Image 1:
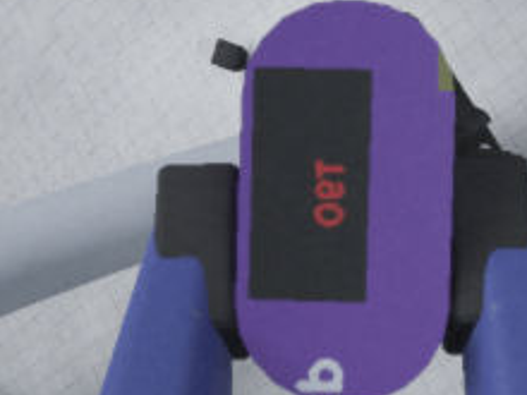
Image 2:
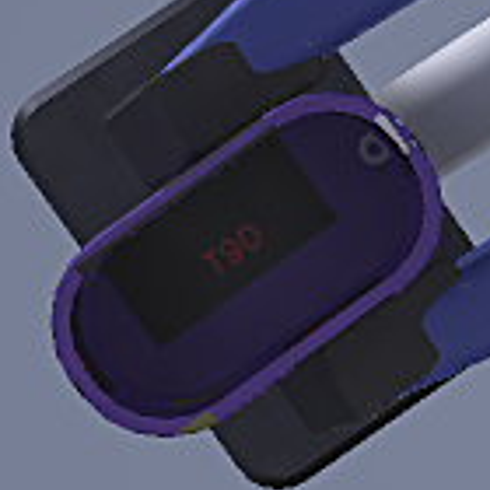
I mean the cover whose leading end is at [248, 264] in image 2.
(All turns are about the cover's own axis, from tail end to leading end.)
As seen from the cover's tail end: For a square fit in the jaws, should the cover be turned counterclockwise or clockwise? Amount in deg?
3° counterclockwise
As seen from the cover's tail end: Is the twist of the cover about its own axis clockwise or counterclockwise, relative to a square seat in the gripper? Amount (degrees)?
3° clockwise
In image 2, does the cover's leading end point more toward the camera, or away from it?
toward
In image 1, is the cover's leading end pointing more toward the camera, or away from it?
away
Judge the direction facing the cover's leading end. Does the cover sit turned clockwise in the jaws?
no
